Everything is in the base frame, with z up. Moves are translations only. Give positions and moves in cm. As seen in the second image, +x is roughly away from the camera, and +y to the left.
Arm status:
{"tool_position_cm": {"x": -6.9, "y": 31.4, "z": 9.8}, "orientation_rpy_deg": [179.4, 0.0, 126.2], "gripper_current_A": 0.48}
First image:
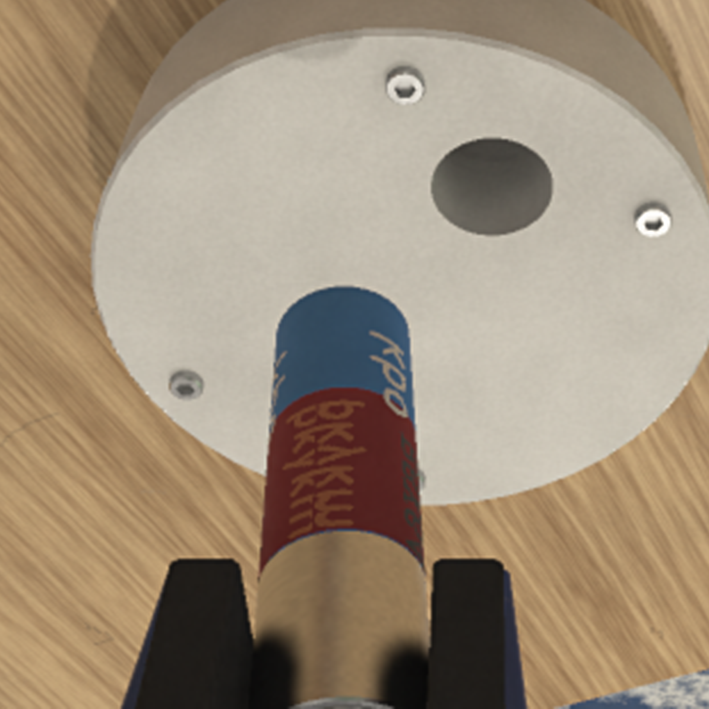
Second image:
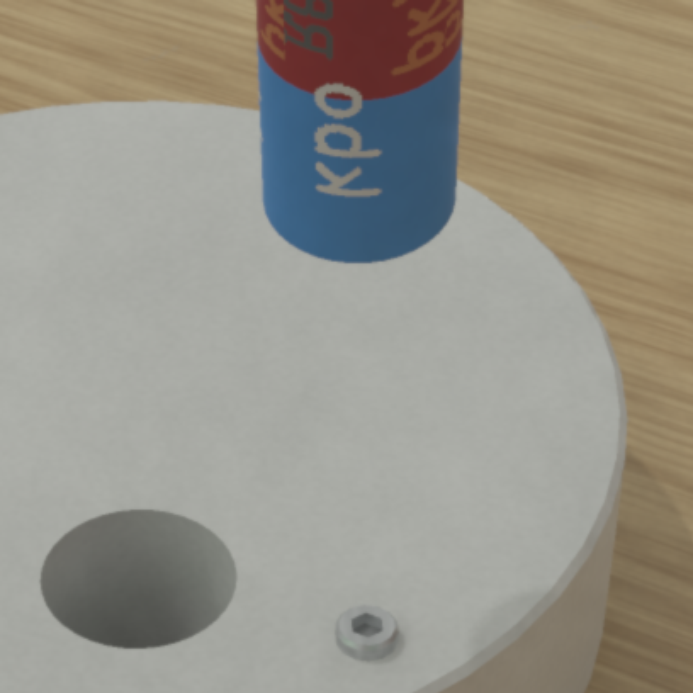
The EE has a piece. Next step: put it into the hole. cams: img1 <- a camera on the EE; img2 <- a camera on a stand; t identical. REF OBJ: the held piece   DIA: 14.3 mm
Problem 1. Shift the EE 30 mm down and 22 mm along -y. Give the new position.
{"x": -6.9, "y": 29.2, "z": 6.8}
